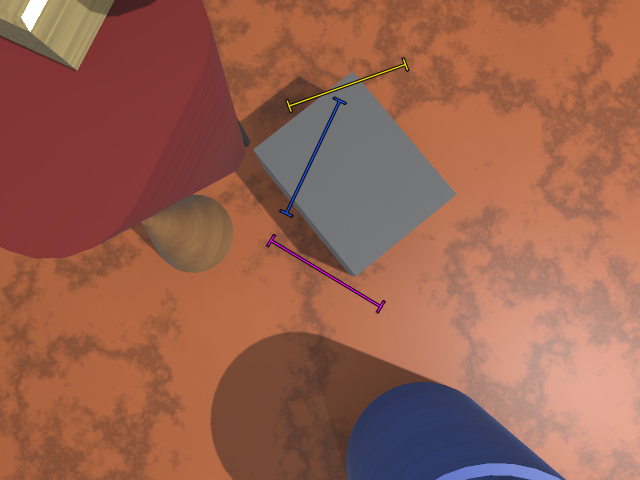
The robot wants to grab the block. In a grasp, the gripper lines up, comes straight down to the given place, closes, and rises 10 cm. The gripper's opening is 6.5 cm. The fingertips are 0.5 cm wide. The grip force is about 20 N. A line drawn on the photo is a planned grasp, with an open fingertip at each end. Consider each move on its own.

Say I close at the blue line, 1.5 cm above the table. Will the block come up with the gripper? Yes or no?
No

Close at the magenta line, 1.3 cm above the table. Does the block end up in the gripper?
No.
